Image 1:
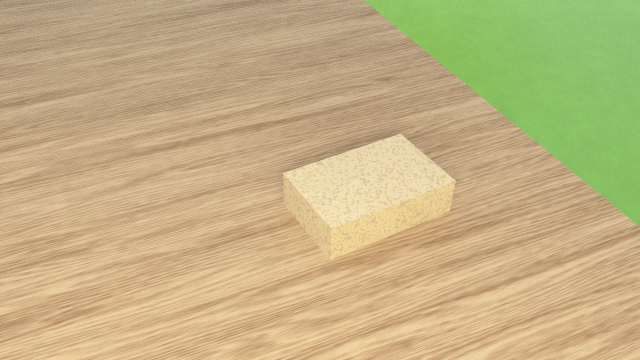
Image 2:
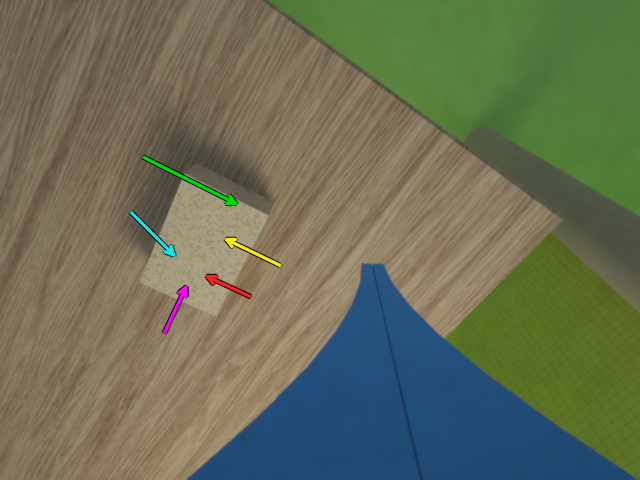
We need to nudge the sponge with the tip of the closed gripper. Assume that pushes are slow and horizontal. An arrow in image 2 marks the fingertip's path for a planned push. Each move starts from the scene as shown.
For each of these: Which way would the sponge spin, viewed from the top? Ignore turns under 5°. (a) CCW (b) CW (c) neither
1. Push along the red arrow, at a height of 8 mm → b
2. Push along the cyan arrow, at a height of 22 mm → a
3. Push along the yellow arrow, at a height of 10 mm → a
